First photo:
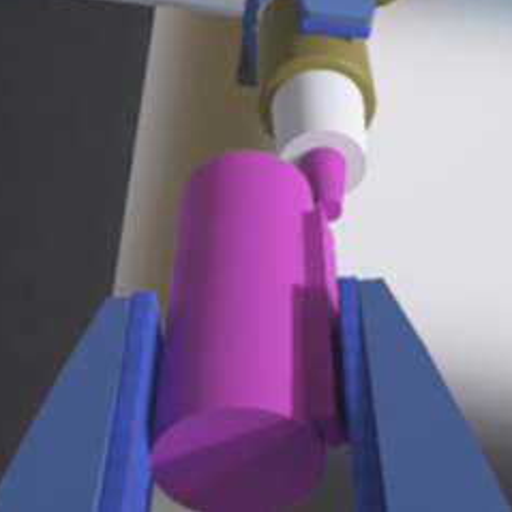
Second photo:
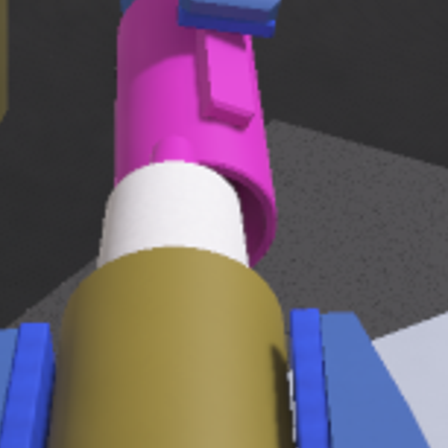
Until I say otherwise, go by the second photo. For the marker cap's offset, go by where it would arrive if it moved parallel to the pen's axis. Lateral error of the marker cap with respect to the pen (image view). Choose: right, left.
Right
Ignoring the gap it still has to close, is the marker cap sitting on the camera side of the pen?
No
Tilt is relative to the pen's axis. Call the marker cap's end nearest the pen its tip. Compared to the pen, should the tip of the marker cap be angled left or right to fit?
Left.
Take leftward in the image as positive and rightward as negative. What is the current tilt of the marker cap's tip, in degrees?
-2°
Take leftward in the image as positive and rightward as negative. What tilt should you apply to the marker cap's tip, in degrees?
2°
